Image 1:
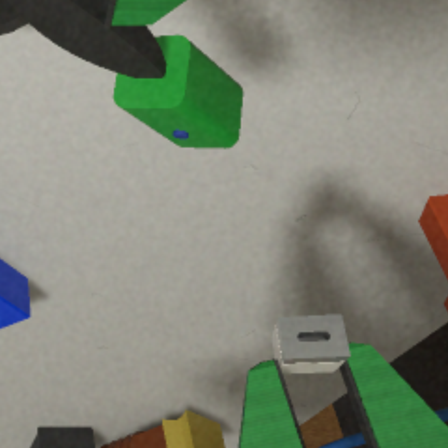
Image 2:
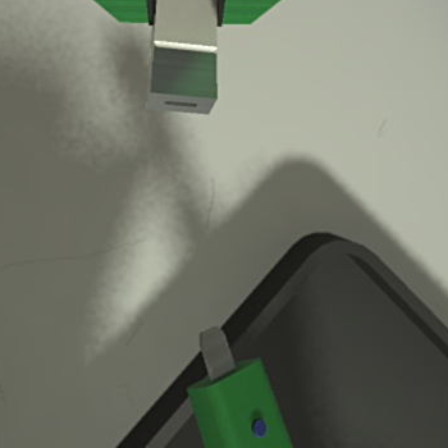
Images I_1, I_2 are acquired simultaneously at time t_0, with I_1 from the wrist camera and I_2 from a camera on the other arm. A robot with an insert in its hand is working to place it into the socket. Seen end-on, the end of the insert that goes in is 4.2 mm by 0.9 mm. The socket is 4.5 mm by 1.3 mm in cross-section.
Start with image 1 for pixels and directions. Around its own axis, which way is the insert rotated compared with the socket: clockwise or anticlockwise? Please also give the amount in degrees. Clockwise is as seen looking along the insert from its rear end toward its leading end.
Clockwise, 14.6°
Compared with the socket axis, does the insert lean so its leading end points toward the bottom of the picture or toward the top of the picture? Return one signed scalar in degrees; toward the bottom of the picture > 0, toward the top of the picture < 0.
1.6
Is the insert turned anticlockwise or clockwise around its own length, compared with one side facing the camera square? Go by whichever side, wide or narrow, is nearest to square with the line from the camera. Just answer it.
Anticlockwise
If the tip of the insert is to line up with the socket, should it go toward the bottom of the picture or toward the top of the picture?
Down
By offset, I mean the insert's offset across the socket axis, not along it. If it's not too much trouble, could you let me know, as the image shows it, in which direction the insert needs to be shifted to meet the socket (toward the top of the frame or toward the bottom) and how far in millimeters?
Toward the bottom of the frame, 23 mm
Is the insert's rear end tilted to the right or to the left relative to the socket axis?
Left
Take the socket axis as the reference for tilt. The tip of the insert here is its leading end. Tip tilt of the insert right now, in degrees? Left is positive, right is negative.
-22.9°
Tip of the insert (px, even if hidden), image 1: (225,128)
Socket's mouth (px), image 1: (313,336)
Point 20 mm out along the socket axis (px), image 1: (327,315)
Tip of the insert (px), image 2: (208,329)
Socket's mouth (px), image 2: (180,104)
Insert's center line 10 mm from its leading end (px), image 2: (235,408)
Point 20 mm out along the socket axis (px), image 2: (174,269)
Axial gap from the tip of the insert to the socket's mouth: 24 mm
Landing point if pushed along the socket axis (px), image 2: (209,162)
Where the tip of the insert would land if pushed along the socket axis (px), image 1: (225,180)
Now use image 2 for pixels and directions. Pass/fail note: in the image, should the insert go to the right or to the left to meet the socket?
To the left
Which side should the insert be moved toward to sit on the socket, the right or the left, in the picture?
left
